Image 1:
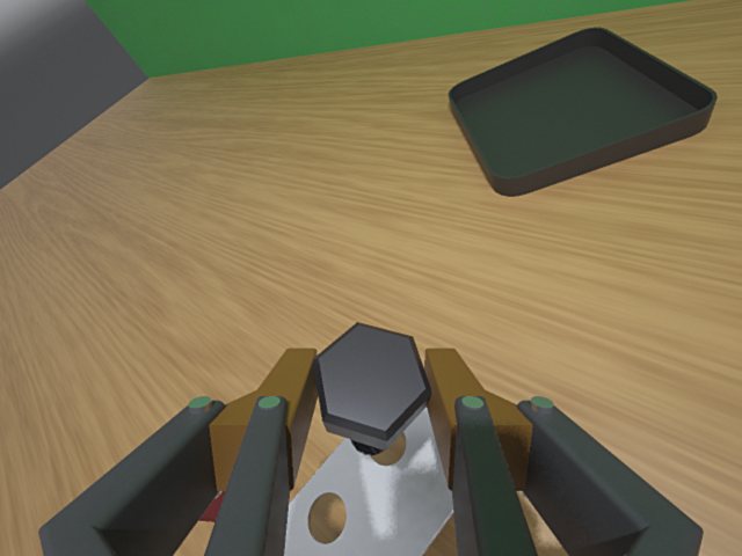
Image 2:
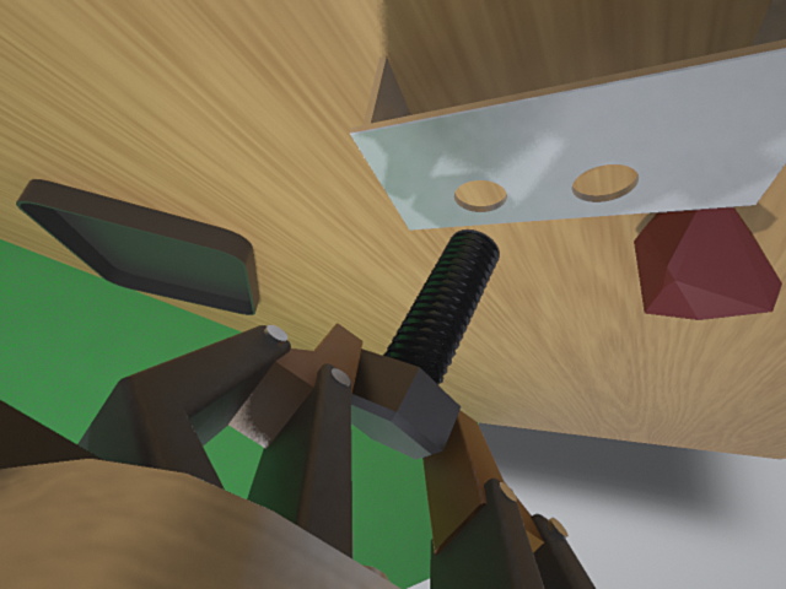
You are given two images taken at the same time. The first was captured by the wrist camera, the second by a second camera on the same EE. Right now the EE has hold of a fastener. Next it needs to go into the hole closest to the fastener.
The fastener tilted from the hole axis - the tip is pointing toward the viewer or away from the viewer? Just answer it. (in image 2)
Away

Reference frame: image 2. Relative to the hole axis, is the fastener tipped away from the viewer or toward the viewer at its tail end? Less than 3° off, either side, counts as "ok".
Toward

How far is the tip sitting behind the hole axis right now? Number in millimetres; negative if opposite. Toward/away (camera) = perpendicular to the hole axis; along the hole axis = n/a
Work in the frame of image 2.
-1.2

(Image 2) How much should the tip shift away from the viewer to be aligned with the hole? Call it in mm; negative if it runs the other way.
1.2
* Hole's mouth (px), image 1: (386, 443)
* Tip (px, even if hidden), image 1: (370, 432)
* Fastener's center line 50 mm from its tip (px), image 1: (370, 399)
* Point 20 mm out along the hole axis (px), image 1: (372, 432)
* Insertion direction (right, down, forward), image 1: [0.37, 0.58, 0.72]
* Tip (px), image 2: (474, 248)
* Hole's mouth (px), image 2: (480, 197)
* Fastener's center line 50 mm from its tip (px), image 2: (417, 359)
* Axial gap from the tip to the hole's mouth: 23.8 mm
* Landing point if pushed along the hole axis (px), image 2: (479, 195)
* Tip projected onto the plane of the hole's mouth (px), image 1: (388, 445)

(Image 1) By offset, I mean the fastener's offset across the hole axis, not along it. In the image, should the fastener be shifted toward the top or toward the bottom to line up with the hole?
Toward the top

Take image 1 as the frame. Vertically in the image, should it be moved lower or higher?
Higher
